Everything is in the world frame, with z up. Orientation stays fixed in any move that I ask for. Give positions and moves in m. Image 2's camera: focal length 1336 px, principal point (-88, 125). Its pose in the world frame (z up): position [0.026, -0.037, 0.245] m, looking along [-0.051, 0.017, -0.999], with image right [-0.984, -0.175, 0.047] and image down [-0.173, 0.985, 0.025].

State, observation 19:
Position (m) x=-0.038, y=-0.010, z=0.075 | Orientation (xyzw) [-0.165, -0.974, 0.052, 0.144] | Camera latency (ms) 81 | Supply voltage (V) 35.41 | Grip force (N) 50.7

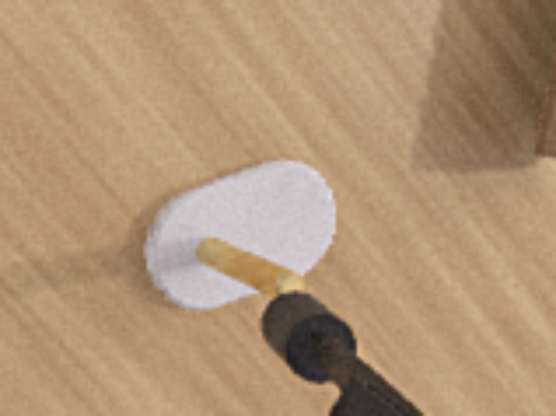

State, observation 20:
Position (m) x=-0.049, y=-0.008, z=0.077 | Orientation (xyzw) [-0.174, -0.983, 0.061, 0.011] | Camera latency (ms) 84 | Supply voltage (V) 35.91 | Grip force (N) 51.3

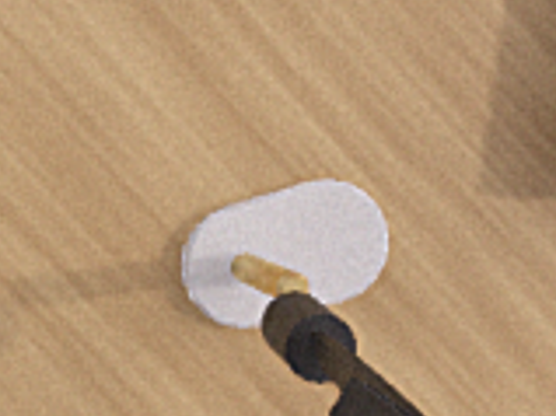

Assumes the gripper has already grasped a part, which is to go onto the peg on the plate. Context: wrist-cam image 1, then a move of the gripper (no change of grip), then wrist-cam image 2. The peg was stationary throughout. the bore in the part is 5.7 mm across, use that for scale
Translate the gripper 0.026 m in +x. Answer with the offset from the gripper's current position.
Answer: x=0.026, y=0.000, z=0.000
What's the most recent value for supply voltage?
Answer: 35.91 V
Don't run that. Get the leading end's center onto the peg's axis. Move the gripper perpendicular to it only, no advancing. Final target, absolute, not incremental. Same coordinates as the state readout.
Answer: x=-0.049, y=-0.013, z=0.077
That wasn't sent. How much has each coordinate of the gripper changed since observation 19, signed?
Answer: x=-0.011, y=0.002, z=0.002
